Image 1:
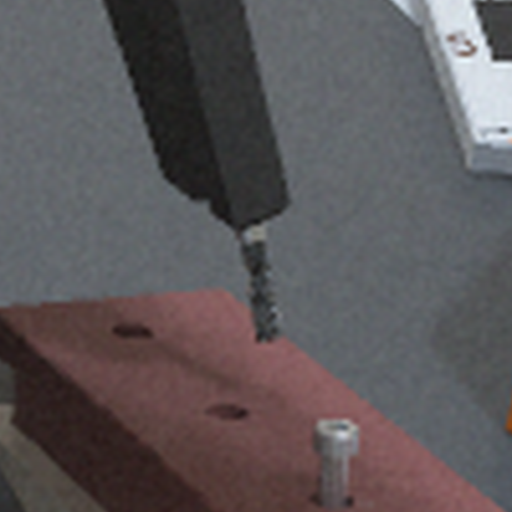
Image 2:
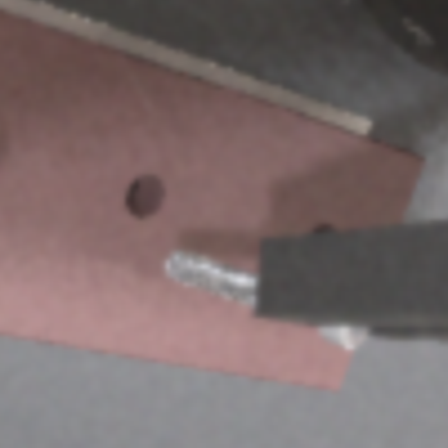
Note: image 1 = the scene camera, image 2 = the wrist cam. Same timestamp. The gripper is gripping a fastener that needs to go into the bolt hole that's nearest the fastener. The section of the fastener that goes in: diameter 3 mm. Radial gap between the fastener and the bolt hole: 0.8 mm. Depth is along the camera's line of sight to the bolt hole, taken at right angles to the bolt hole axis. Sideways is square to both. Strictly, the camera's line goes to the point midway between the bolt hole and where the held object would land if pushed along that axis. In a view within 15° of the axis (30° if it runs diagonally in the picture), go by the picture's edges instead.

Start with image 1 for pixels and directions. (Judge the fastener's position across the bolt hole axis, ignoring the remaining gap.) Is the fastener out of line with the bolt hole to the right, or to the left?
right
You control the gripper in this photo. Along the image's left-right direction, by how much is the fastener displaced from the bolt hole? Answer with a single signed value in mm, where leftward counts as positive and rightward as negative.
-4 mm
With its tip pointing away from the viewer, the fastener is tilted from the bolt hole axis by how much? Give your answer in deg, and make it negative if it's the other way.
-11
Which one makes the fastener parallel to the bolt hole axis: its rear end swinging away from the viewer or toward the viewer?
Toward
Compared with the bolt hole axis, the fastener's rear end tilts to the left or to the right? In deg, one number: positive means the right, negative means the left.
-12
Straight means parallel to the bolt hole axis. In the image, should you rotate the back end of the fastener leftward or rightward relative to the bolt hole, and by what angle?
Rightward, 12°
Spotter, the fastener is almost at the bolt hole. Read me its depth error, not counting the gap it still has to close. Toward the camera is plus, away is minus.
-3 mm
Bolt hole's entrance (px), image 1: (227, 412)
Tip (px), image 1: (268, 340)
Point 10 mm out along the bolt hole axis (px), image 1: (233, 325)
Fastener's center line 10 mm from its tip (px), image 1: (254, 249)
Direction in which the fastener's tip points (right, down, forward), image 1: [0.16, 0.99, 0.04]
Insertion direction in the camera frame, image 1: [-0.02, 0.96, 0.27]
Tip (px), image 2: (176, 264)
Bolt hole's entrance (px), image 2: (145, 196)
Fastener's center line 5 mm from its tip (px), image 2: (216, 277)
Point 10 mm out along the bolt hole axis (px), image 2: (200, 226)
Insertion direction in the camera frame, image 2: [-0.69, -0.34, 0.64]
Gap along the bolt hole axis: 8 mm
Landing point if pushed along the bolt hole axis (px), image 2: (134, 239)
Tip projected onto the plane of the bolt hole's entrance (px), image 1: (263, 406)
